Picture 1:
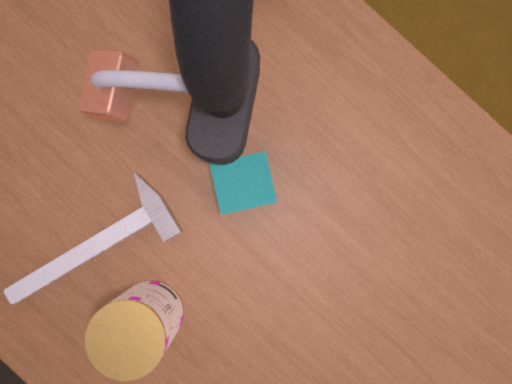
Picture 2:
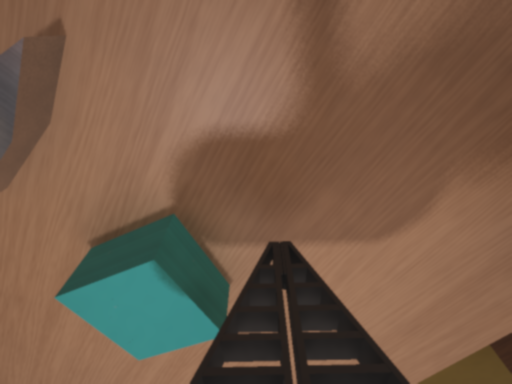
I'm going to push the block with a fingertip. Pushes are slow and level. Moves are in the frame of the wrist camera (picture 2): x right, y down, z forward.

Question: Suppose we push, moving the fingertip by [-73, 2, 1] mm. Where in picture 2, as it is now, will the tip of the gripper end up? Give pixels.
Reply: [134, 253]

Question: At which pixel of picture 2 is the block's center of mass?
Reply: [155, 290]

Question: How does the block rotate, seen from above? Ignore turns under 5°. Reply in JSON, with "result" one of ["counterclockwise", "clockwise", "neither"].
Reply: {"result": "counterclockwise"}

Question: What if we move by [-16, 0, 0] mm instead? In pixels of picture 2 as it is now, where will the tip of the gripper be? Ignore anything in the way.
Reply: [247, 248]
